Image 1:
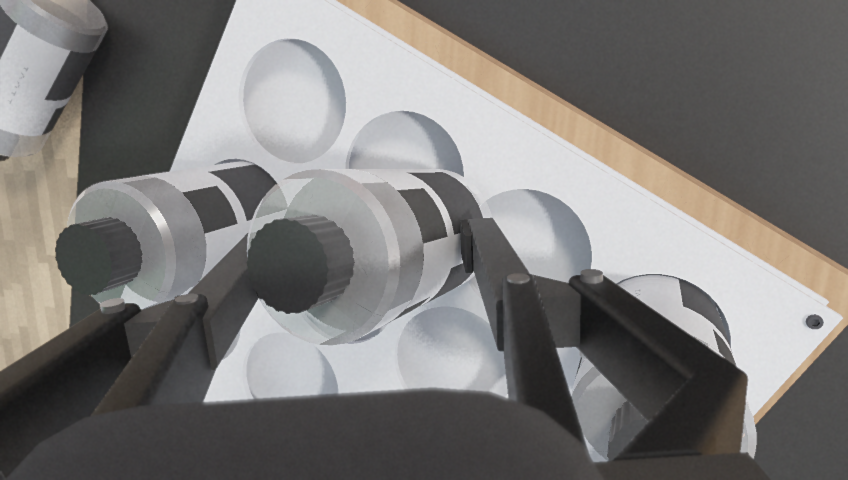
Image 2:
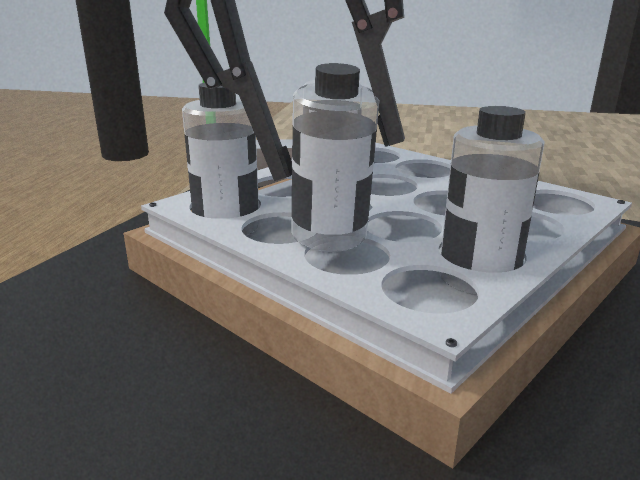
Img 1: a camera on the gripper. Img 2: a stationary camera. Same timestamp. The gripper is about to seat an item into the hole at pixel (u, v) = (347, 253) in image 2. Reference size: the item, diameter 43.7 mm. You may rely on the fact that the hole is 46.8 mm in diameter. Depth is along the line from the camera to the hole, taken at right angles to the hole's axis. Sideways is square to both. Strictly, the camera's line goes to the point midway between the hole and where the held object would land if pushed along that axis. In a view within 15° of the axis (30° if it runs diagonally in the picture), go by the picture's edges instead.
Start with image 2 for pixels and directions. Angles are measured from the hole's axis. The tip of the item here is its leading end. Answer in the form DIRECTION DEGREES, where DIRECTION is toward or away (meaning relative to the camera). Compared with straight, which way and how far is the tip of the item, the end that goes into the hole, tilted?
away 6

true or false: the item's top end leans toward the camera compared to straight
true

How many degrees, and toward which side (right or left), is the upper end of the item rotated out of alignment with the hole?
2° to the right

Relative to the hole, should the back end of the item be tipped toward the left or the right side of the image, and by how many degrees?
Toward the left side, 2 degrees

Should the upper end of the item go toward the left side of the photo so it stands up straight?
Yes

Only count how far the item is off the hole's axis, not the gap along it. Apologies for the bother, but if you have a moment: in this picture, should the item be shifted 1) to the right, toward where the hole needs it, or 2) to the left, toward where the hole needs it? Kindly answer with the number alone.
1

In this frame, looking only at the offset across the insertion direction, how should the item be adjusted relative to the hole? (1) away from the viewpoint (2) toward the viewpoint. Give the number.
2
